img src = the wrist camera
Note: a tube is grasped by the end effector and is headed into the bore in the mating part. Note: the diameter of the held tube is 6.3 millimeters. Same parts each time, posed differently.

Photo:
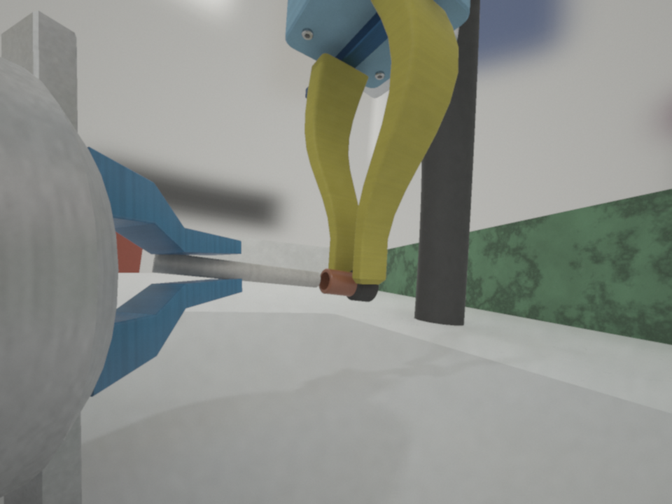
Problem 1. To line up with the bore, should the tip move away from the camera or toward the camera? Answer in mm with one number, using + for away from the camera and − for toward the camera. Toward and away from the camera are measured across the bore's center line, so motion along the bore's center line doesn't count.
-3

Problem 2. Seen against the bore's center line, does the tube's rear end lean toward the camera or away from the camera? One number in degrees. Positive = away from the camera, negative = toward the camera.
-0.5
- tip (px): [316, 279]

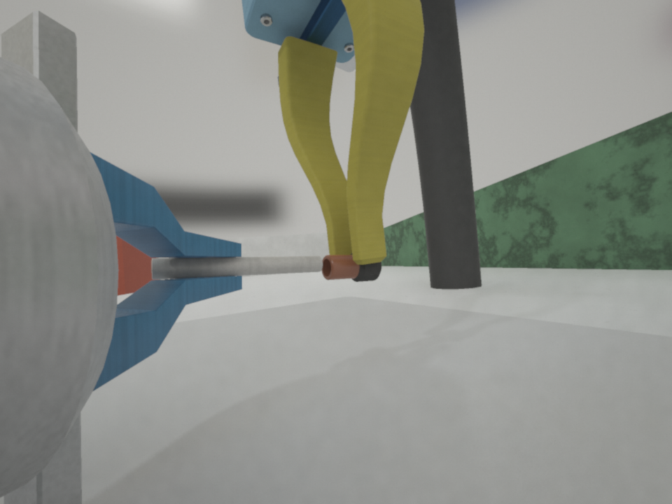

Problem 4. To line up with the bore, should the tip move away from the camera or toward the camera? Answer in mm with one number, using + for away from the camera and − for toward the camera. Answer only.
-1

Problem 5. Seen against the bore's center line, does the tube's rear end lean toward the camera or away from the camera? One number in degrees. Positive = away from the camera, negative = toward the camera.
0.0

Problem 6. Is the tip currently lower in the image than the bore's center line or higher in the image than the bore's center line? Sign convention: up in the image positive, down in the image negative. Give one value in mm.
2
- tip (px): [318, 263]

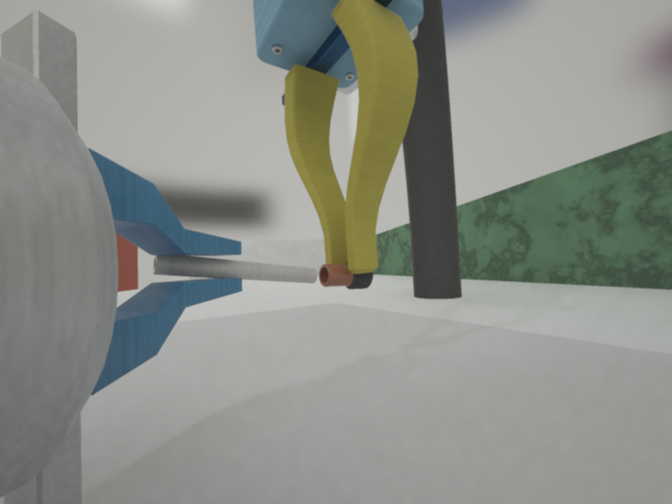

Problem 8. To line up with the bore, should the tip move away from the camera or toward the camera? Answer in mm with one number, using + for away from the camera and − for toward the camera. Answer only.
4

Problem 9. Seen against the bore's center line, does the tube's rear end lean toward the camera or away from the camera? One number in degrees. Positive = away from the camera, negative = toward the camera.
-5.2

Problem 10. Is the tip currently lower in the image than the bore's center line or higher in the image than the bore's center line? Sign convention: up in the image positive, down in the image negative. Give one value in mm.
0
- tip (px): [313, 275]
